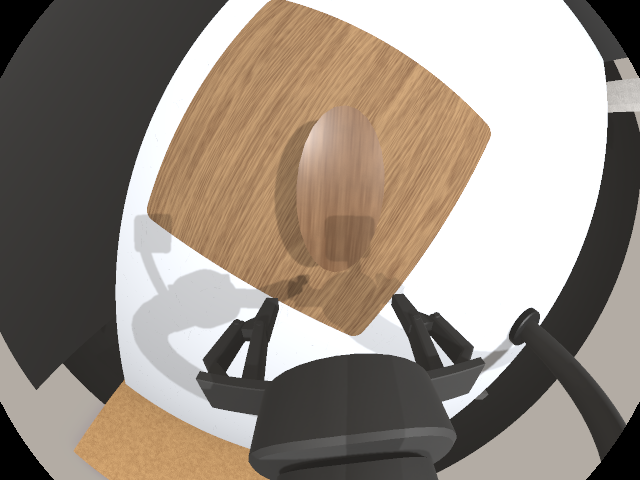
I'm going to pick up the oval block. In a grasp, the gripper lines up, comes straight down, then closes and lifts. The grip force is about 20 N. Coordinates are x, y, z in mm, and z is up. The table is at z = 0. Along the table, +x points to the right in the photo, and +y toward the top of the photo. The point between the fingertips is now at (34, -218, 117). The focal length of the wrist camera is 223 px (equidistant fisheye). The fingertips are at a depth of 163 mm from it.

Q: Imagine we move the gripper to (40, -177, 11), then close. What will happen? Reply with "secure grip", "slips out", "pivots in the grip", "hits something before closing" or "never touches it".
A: secure grip
